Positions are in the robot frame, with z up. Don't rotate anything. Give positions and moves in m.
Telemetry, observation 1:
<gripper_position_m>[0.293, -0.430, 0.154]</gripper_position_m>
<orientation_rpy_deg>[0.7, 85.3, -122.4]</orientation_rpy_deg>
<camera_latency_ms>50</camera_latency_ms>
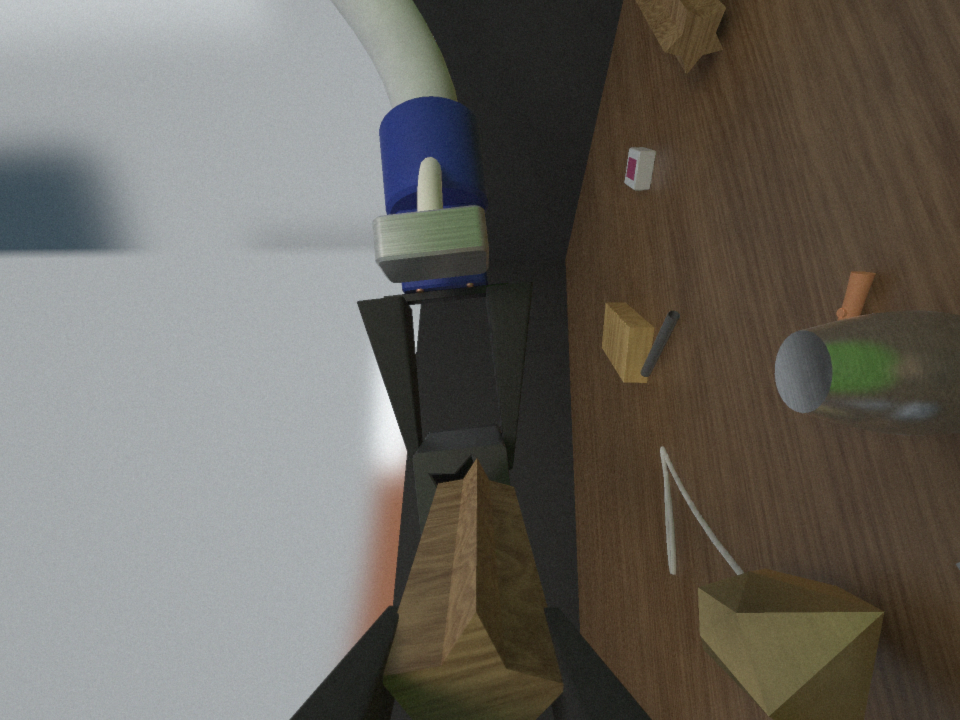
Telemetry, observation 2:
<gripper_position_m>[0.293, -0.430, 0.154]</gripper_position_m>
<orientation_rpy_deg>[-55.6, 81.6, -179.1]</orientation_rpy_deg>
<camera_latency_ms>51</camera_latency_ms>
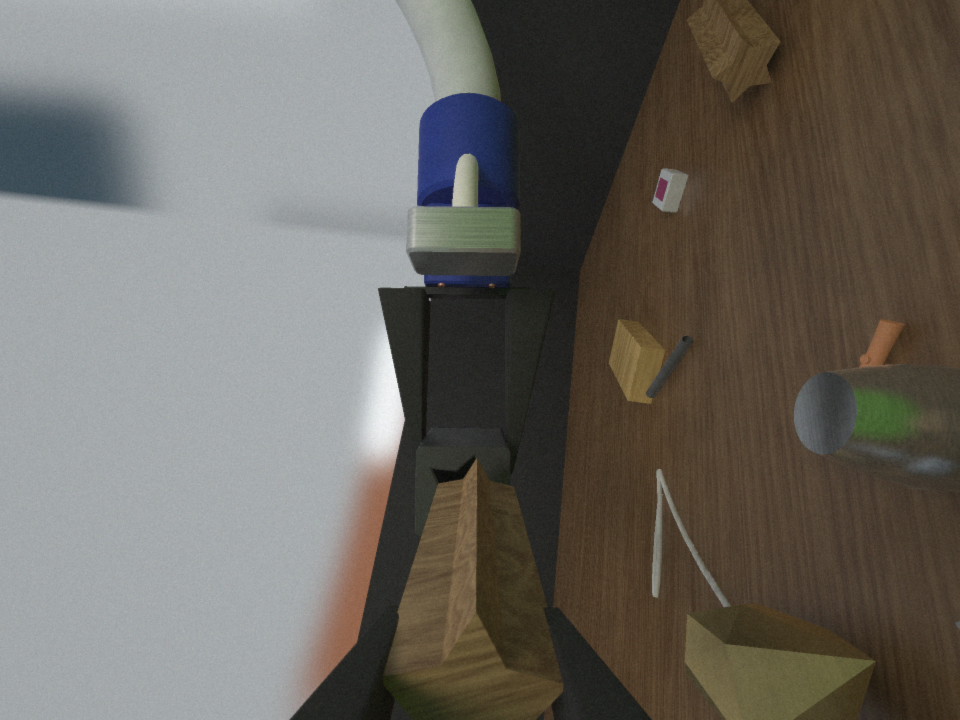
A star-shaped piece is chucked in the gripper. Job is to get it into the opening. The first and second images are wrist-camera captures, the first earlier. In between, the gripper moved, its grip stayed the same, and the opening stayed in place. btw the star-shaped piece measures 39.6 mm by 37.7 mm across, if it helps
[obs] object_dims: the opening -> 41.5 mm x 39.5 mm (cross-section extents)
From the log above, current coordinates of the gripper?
[0.293, -0.430, 0.154]
